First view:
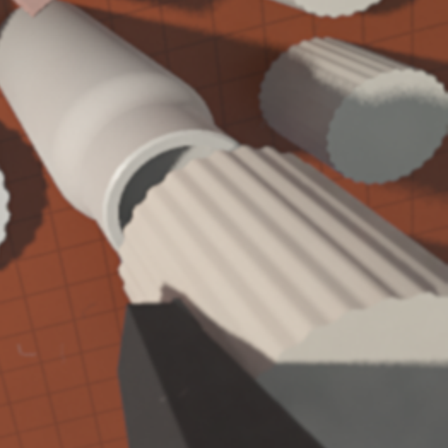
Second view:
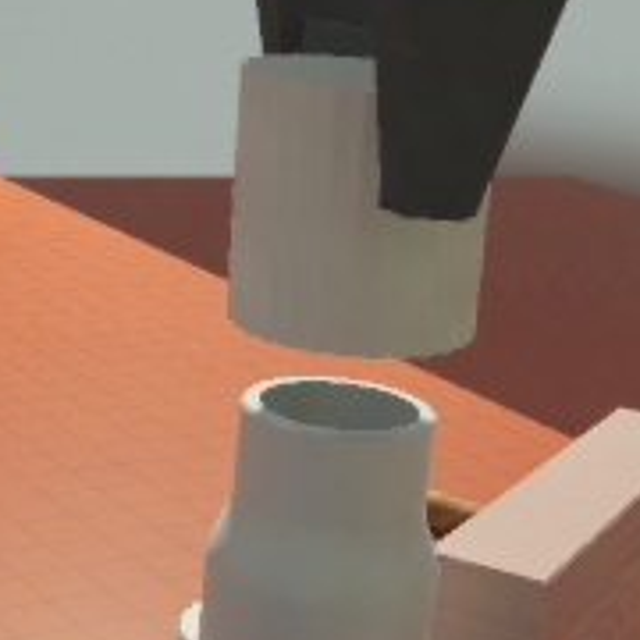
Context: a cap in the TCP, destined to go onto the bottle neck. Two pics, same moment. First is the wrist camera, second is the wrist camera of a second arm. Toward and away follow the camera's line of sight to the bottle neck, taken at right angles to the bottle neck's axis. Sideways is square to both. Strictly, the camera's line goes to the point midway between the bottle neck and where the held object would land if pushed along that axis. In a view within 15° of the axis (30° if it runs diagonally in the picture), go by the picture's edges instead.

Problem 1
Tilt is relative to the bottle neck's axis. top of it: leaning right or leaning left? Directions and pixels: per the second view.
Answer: left
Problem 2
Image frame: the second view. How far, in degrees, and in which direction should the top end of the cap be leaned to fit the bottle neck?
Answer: 2° to the right
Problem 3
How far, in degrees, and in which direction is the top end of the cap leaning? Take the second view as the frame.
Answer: 2° to the left
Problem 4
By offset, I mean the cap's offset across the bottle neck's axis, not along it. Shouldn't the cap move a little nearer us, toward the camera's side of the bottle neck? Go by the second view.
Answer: No
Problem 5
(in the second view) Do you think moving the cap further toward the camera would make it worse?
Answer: Yes
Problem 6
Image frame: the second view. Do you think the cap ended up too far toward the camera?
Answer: Yes
